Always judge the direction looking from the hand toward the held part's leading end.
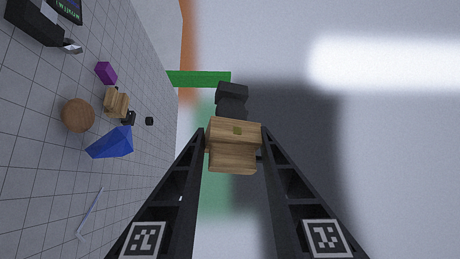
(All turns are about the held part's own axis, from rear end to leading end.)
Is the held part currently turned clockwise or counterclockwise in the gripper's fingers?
clockwise

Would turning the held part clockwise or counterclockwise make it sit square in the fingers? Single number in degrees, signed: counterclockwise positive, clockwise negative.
17
